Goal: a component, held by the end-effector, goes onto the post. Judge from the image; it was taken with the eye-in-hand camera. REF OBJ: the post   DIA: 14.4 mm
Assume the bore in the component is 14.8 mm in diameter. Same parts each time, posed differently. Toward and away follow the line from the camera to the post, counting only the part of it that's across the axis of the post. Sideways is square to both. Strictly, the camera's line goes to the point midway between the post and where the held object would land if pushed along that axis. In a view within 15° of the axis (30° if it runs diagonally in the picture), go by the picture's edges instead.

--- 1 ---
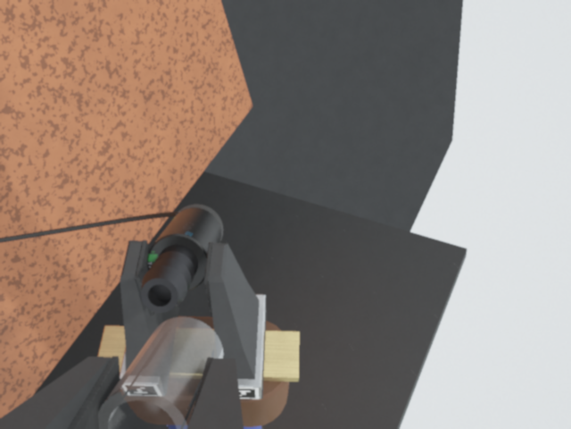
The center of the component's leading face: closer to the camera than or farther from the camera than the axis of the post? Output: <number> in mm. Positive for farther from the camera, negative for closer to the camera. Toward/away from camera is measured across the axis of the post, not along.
0.4

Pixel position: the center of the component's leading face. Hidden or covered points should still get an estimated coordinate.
[186, 350]

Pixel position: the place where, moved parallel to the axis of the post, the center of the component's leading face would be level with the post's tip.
[199, 314]

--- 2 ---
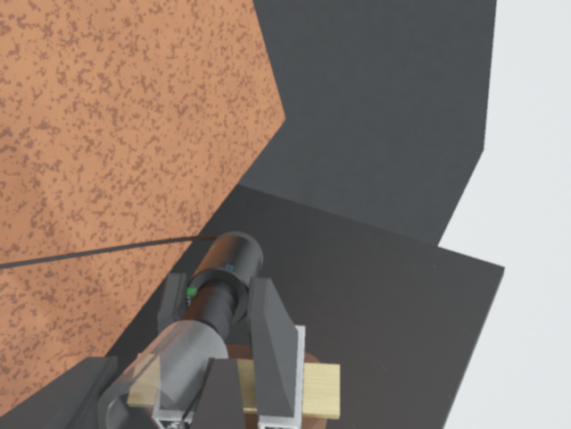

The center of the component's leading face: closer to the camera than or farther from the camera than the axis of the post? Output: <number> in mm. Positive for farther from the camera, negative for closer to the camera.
0.0

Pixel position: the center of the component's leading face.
[192, 355]

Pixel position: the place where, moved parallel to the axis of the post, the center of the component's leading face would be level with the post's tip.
[200, 337]

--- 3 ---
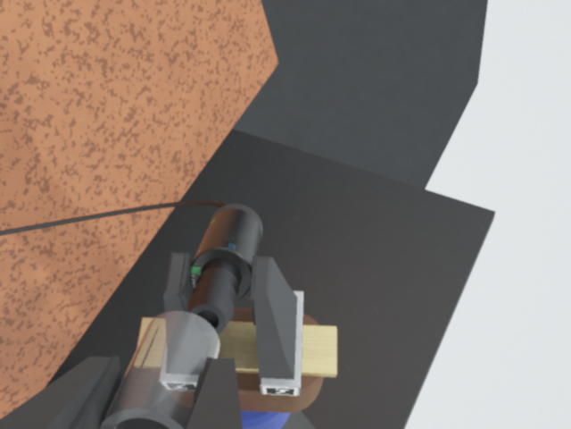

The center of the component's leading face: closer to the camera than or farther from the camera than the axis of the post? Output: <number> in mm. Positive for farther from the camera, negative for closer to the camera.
-3.2

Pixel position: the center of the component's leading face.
[182, 340]

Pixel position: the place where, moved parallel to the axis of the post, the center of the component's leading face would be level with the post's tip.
[195, 307]

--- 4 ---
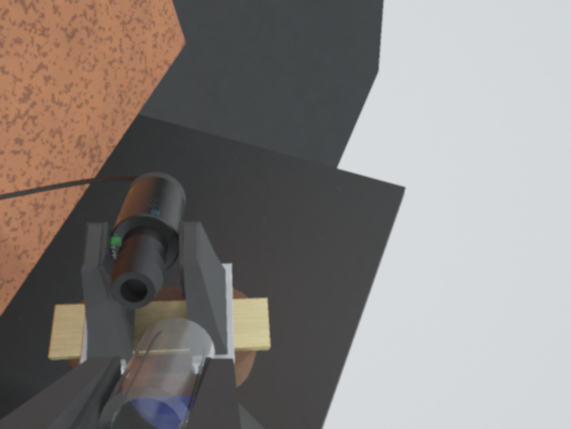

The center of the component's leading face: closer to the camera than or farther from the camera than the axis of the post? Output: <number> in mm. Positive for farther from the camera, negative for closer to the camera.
11.4

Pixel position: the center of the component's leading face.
[177, 351]

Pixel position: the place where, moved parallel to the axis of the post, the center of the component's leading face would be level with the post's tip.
[178, 332]

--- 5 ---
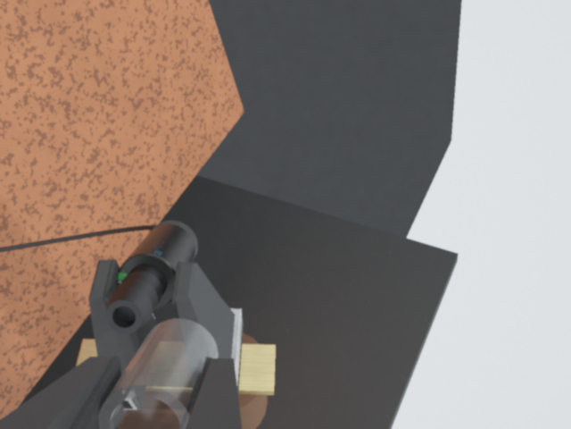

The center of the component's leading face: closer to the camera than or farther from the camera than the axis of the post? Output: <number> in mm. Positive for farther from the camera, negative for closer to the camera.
-10.8

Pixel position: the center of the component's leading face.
[181, 352]

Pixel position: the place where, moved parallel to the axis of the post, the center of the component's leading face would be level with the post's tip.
[195, 315]

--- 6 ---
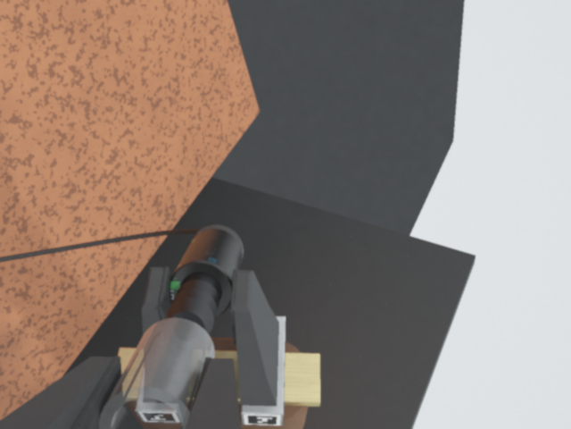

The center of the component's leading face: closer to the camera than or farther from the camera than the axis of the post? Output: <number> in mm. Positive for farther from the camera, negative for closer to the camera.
0.0

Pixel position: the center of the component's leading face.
[177, 351]

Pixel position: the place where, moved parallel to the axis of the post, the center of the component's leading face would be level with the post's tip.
[185, 329]

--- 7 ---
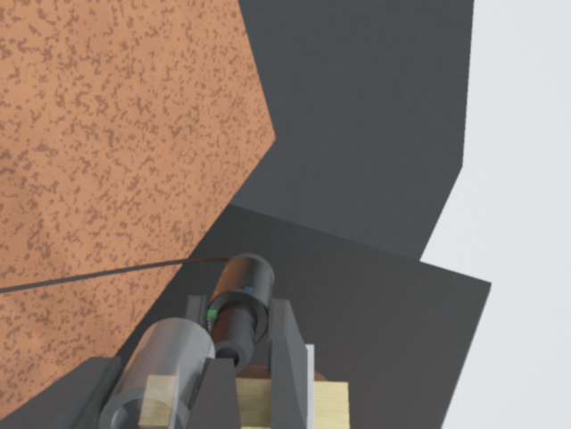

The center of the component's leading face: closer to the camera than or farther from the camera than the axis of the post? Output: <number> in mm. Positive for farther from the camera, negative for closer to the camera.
-4.1

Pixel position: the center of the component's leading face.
[177, 351]

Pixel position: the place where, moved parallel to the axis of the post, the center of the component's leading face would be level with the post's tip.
[187, 331]

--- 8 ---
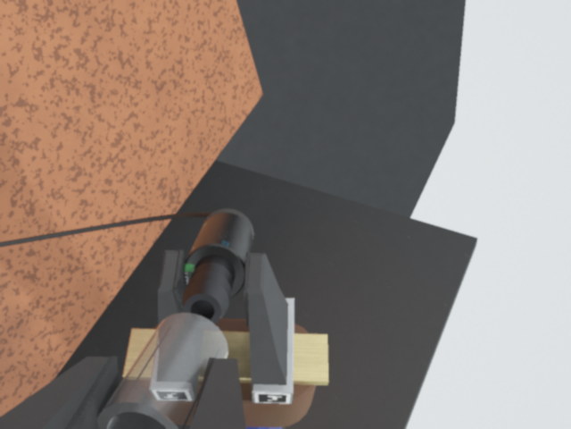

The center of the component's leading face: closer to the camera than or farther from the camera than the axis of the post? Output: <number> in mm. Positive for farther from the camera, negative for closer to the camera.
0.2

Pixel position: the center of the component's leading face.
[191, 344]

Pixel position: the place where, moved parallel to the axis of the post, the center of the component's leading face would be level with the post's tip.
[202, 311]
